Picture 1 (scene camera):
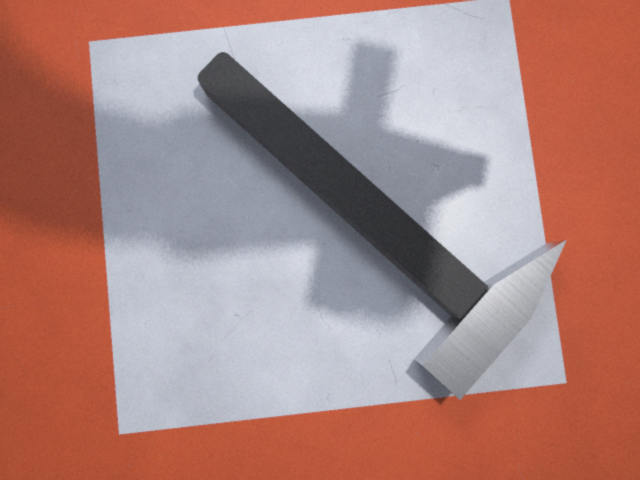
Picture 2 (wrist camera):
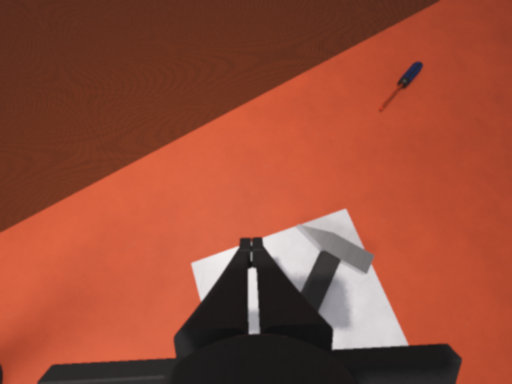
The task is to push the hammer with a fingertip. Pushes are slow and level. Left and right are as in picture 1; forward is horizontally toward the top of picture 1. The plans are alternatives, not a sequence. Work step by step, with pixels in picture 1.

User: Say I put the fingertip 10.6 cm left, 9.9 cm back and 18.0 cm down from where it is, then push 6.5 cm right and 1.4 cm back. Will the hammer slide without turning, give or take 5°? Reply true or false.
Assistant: Center of mass: [467, 306]
Path: [354, 279] to [458, 301]
Looking along the push, its line passes 0.2 cm left of the center of mass.
The fingertip meets that side 60° from head-on, so it slides along it, and the force ends up left of the center of mass.
That turns it clockwise.
Answer: false

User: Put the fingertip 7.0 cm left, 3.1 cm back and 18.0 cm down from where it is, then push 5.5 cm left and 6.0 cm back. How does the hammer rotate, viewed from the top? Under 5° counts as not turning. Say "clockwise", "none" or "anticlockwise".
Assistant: Center of mass: [467, 306]
Path: [410, 174] to [325, 267]
Looking along the push, its line passes 8.1 cm right of the center of mass.
Pushing on the right turns it counterclockwise.
Answer: anticlockwise

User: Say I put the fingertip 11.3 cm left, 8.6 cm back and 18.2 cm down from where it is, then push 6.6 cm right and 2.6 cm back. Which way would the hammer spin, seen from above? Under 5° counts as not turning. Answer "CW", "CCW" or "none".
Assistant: Center of mass: [467, 306]
Path: [343, 259] to [447, 300]
Looking along the push, its line passes 0.1 cm right of the center of mass.
The fingertip meets that side 69° from head-on, so it slides along it, and the force ends up left of the center of mass.
That turns it clockwise.
Answer: CW

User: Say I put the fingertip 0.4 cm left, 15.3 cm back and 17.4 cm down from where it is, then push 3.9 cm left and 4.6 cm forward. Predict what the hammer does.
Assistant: Center of mass: [467, 306]
Path: [522, 367] to [457, 292]
Looking along the push, its line passes 0.1 cm right of the center of mass.
That leaves almost no lever to turn it.
Answer: It slides along with almost no turn.

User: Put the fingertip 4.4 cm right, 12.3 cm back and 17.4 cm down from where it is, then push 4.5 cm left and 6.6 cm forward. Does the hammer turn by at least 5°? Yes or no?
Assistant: Center of mass: [467, 306]
Path: [597, 319] to [521, 212]
Looking along the push, its line passes 6.2 cm right of the center of mass.
Pushing on the right turns it counterclockwise.
Answer: Yes

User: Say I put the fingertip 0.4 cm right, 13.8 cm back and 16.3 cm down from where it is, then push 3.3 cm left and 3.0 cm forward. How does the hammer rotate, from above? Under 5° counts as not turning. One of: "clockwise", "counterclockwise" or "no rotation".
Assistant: Center of mass: [467, 306]
Path: [542, 346] to [485, 294]
Looking along the push, its line passes 1.1 cm right of the center of mass.
Pushing on the right turns it counterclockwise.
Answer: counterclockwise

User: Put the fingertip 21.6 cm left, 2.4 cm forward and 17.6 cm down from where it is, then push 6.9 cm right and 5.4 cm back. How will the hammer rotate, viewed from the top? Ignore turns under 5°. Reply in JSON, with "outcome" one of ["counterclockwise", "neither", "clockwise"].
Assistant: Center of mass: [467, 306]
Path: [183, 89] to [289, 171]
Looking along the push, its line passes 0.1 cm right of the center of mass.
That leaves almost no lever to turn it.
Answer: {"outcome": "neither"}
